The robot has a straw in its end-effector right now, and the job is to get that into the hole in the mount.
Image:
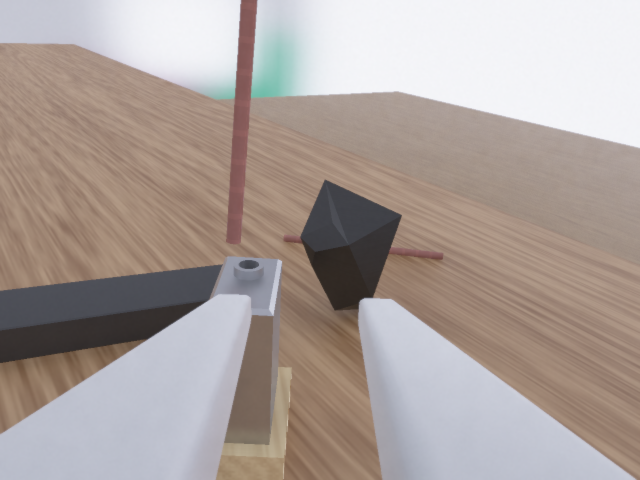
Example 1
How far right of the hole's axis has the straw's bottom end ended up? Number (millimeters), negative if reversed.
-5.1

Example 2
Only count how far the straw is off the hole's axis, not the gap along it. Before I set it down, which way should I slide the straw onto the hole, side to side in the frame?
Right

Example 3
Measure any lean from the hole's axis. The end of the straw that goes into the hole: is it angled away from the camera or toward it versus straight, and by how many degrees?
Toward the camera, 4°

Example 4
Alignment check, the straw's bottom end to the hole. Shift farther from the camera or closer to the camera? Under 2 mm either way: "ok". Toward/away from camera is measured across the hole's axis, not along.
Closer

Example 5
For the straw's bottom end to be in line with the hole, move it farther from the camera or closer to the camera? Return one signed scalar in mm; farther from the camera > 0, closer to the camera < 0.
-4.2

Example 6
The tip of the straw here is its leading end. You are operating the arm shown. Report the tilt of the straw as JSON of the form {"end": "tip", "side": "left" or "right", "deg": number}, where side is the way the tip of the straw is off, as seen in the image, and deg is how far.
{"end": "tip", "side": "left", "deg": 4}

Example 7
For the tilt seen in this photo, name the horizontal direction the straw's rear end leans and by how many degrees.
Right, 4°

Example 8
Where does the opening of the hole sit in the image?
(248, 264)

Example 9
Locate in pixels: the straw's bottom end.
(233, 241)

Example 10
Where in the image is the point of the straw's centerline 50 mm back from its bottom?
(243, 88)

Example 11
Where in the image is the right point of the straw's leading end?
(240, 242)

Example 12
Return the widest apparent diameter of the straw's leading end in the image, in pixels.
15 px

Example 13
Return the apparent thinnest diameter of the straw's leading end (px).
5 px

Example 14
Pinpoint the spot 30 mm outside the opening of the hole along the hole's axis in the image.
(249, 178)

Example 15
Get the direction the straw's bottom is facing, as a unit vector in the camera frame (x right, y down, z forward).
[-0.12, 0.93, 0.34]

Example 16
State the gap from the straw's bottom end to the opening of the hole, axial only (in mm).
6.5 mm

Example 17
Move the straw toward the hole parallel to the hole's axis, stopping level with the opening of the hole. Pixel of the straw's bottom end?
(233, 258)

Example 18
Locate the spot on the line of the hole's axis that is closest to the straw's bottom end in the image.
(248, 246)

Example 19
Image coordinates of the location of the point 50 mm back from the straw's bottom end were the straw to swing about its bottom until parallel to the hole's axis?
(232, 88)
